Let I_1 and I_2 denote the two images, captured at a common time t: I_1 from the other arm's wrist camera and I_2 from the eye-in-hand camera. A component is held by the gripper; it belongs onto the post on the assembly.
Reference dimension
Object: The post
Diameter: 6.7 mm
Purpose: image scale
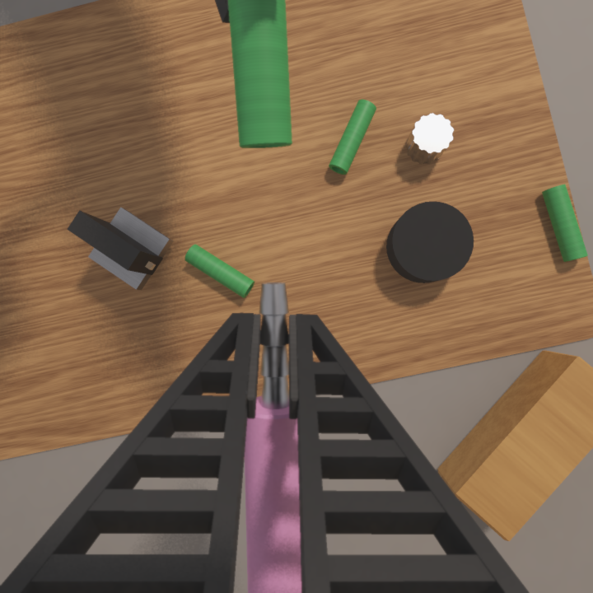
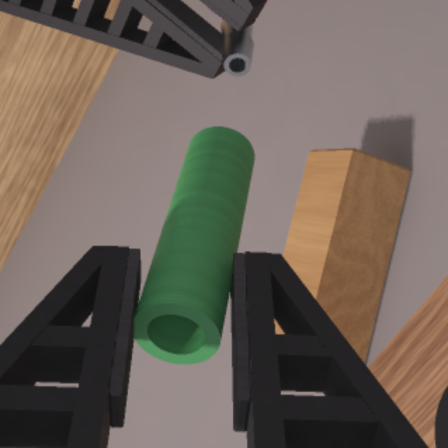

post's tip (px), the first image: (273, 283)
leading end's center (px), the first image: (266, 146)
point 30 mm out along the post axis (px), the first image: (270, 142)
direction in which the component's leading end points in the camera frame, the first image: [0.05, 0.96, 0.26]
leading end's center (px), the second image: (221, 154)
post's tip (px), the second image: (237, 65)
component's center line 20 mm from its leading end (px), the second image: (200, 235)
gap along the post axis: 28.4 mm
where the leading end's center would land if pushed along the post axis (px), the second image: (222, 54)
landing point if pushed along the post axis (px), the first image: (268, 284)
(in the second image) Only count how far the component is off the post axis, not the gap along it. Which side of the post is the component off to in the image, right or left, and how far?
Left, 2.9 mm
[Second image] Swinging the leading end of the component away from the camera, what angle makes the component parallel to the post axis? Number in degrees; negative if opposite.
-6
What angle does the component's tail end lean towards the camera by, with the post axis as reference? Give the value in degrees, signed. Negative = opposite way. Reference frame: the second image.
+6
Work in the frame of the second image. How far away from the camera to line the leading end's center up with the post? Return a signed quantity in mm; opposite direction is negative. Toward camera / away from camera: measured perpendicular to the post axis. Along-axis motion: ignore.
+2.5
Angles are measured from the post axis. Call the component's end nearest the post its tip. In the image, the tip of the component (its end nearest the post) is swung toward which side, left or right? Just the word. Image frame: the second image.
right
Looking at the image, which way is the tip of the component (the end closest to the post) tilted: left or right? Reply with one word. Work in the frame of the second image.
right
